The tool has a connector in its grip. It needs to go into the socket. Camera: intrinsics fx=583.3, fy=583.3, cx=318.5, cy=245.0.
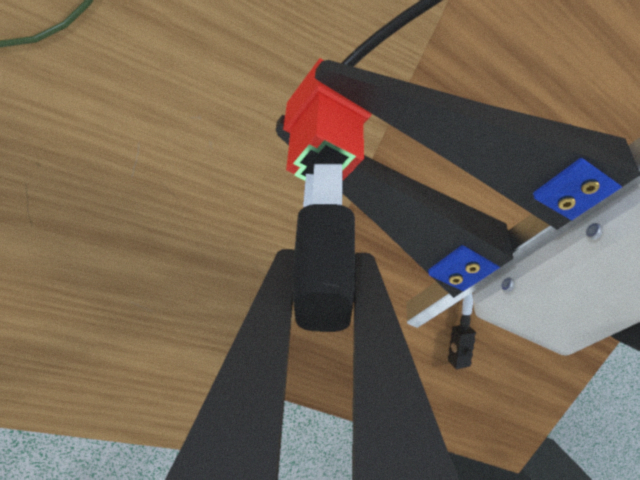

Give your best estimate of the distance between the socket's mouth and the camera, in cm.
14.8 cm

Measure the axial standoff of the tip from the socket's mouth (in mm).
4.5 mm

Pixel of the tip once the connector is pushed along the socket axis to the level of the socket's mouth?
[329, 168]

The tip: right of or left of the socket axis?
Right

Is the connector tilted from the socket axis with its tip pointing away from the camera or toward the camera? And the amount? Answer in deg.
0°

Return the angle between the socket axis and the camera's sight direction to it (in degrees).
43°

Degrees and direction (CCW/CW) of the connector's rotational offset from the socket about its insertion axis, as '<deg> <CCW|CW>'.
34 CCW

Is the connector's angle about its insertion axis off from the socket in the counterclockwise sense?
Yes.

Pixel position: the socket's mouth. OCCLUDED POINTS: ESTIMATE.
[324, 165]

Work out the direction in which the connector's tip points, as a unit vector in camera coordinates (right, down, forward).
[0.04, -0.77, 0.63]

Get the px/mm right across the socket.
4.0

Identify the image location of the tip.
[328, 181]

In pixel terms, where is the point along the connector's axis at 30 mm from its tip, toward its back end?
[324, 279]

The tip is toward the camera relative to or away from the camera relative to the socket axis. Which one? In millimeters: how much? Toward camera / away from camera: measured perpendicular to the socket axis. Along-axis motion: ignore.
Away, 0.8 mm

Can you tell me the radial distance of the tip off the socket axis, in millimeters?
1.6 mm
